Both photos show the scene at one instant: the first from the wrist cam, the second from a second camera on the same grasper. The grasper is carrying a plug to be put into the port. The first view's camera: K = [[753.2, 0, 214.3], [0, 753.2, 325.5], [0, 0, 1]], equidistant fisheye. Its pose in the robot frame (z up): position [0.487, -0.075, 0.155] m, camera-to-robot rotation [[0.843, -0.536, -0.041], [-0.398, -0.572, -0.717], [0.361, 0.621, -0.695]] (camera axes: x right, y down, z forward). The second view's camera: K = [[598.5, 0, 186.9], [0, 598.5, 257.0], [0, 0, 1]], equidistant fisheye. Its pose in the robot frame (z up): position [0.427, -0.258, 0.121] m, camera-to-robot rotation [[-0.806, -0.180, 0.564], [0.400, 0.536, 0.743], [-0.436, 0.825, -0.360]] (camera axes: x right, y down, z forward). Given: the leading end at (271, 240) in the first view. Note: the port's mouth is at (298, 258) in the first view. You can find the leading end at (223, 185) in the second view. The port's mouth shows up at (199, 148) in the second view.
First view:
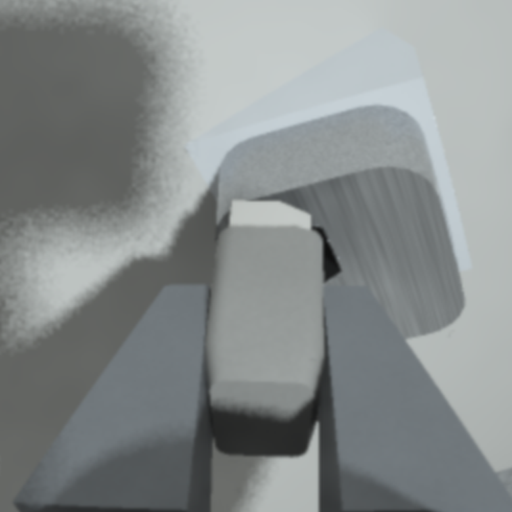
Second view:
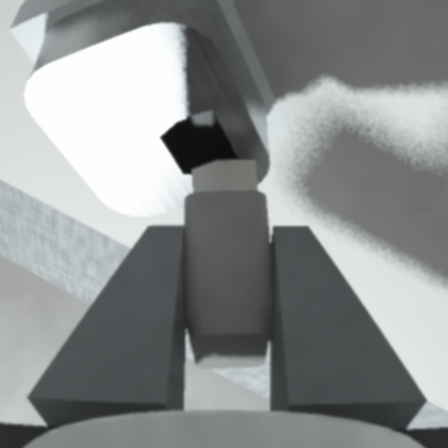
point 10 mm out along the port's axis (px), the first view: (299, 298)
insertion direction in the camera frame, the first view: [0.05, -0.79, 0.61]
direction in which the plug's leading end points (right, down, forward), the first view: [0.09, -0.73, 0.67]
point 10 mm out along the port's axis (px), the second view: (198, 182)
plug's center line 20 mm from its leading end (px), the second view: (227, 264)
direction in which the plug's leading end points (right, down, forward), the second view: [0.00, -0.87, 0.50]
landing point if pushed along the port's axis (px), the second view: (223, 174)
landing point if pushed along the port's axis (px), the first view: (271, 227)
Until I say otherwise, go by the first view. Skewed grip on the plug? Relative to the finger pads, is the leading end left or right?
right
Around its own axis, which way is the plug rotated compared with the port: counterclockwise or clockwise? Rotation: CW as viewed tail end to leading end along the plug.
clockwise
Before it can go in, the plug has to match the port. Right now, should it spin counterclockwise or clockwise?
counterclockwise
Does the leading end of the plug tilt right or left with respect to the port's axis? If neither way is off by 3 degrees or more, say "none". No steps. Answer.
none
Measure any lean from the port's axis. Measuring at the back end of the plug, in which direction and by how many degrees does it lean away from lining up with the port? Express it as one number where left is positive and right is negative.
+2°
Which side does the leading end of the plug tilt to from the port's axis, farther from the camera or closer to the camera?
farther
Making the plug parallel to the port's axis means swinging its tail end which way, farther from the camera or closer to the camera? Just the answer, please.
farther
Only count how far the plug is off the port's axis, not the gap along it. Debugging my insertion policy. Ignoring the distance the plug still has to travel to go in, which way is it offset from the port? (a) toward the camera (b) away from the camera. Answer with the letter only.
a
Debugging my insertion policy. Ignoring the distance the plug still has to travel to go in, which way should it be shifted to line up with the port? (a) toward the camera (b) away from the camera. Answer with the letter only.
b
